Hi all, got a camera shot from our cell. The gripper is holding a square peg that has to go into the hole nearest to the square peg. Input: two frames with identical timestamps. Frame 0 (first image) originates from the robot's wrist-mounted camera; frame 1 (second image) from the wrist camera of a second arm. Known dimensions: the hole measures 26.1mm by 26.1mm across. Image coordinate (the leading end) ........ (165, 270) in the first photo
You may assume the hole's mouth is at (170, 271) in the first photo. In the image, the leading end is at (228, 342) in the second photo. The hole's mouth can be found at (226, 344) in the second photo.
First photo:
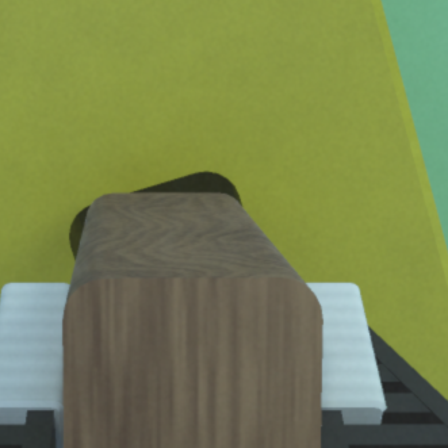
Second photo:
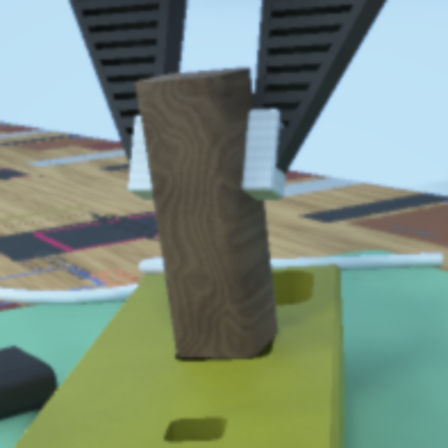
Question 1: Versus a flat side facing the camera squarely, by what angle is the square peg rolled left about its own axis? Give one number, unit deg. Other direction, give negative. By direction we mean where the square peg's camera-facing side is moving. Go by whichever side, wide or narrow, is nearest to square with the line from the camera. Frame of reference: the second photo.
25
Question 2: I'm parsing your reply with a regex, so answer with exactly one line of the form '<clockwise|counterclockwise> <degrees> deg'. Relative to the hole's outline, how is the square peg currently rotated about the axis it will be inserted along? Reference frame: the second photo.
clockwise 17 deg
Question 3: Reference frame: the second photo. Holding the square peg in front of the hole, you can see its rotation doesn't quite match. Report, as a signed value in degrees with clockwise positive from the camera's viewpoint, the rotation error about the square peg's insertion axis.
+17 degrees
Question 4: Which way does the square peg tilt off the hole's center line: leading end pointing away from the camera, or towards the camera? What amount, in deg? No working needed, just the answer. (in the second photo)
1 degree away
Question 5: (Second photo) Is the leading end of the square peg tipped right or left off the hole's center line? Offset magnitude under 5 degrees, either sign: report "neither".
neither
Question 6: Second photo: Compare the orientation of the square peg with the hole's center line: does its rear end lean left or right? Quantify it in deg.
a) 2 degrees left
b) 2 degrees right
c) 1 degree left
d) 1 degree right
a
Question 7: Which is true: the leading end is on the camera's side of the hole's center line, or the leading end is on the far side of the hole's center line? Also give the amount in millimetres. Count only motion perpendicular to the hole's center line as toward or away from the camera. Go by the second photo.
0.5 mm to the camera's side
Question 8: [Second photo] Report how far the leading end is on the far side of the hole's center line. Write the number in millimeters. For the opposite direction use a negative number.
-0.5
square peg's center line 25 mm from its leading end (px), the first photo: (172, 305)
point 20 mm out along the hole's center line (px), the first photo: (172, 302)
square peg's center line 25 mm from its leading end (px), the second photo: (216, 252)
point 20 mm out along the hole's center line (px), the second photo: (219, 273)
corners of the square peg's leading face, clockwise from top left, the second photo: (171, 356), (206, 328), (282, 329), (251, 358)
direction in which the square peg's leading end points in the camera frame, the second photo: [0.11, 0.91, 0.41]
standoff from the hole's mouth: 0.7 mm
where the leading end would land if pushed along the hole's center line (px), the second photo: (228, 345)
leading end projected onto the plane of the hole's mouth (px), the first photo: (165, 269)
